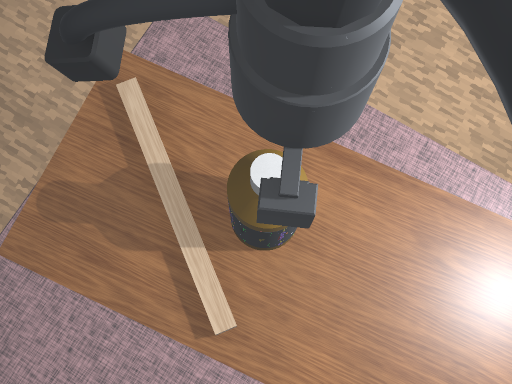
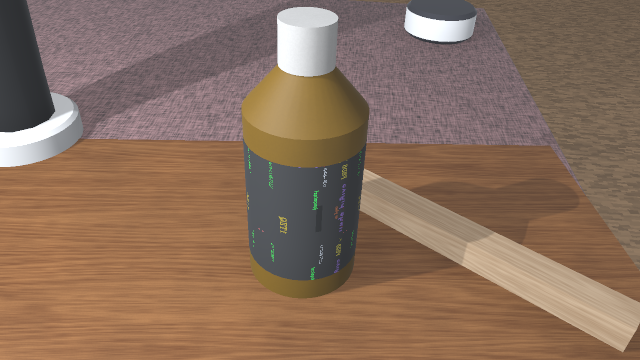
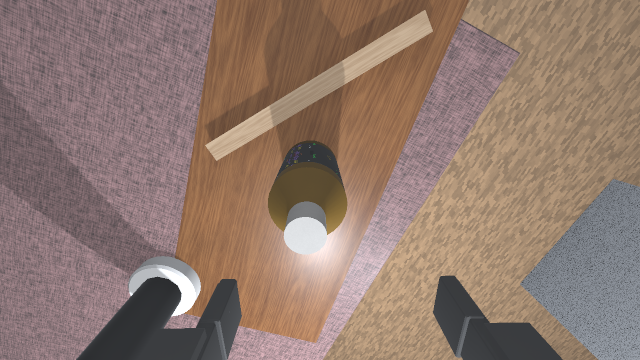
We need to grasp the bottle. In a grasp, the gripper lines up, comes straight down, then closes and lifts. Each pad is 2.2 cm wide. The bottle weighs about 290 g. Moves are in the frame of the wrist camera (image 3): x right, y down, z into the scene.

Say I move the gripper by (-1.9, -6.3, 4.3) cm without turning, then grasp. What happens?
The fingers miss it, and close on air.

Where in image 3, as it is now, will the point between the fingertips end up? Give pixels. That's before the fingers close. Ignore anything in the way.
(305, 176)

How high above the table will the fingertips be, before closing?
13.1 cm

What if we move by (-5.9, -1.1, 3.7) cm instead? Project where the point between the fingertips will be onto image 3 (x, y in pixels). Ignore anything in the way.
(245, 254)

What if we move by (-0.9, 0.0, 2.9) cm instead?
(320, 275)

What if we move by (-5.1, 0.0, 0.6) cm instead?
(242, 291)

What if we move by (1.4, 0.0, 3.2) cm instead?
(356, 273)

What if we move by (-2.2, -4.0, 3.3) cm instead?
(299, 210)

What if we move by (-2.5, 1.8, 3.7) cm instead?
(296, 297)

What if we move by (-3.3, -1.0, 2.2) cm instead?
(280, 263)
